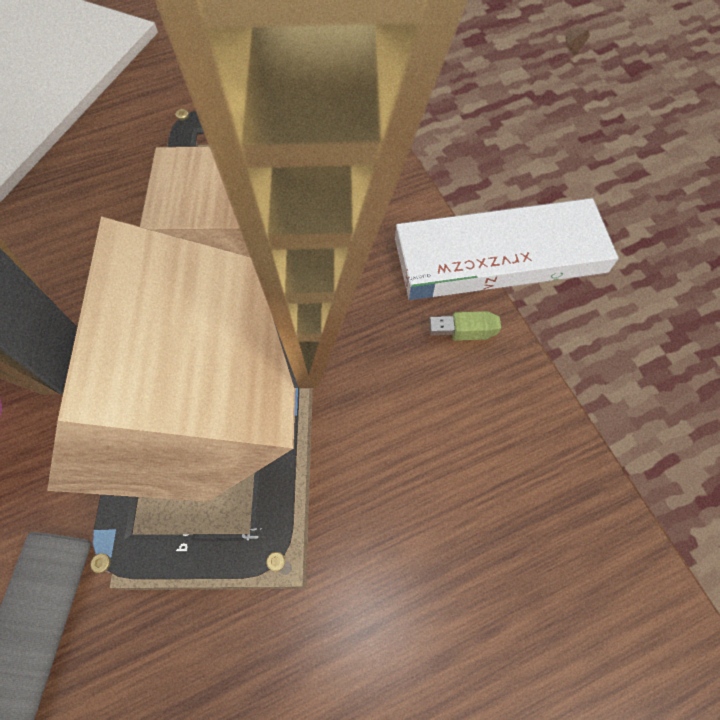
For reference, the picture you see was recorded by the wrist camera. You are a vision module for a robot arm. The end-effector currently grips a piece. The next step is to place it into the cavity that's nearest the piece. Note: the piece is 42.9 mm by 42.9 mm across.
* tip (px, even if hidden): [143, 424]
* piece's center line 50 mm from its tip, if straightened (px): [59, 350]

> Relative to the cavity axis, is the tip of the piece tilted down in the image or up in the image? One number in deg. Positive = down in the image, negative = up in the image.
-1

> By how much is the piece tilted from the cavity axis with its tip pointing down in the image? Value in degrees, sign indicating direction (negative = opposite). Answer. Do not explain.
-1
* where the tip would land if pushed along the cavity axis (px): [194, 469]
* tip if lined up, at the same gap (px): [146, 430]
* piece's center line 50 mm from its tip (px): [179, 364]
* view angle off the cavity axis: 21°

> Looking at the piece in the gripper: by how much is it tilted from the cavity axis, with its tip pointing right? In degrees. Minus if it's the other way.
-29

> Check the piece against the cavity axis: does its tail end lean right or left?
right
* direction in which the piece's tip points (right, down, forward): [-0.48, 0.37, 0.80]
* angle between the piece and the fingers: 29°
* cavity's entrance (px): [196, 474]

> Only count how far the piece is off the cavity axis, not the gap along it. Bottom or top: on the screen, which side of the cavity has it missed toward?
top

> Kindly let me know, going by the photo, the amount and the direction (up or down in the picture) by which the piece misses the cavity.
Up, 2 mm
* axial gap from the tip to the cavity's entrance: 55 mm
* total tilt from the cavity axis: 29°
